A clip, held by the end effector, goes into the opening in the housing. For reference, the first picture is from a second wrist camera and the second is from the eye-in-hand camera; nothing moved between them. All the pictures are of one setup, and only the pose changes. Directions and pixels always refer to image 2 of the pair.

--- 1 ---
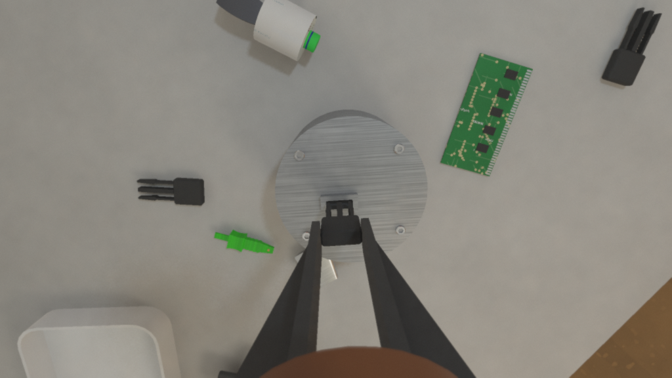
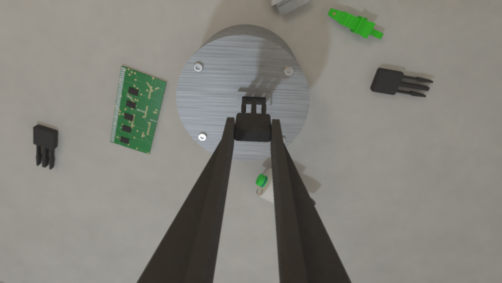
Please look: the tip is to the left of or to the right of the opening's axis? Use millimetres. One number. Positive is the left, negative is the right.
-0.2
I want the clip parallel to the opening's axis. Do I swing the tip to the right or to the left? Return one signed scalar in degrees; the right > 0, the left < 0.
0
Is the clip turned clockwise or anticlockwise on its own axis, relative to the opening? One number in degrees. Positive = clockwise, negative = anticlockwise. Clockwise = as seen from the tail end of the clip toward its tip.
0
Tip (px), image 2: (254, 102)
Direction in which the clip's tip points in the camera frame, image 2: [0.03, -0.49, 0.87]

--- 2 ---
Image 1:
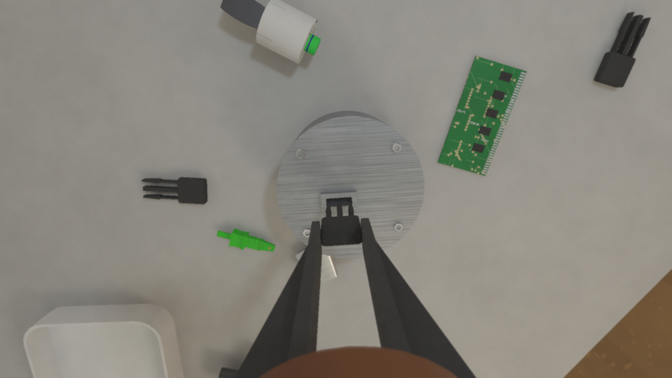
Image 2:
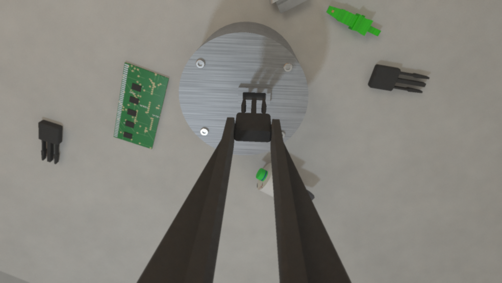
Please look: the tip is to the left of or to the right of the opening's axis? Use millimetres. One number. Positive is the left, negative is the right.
0.0
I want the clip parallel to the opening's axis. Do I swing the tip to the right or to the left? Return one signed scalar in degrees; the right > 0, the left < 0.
0
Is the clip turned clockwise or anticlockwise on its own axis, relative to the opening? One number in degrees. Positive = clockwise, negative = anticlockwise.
0
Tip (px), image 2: (254, 101)
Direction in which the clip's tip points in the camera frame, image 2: [0.03, -0.50, 0.87]
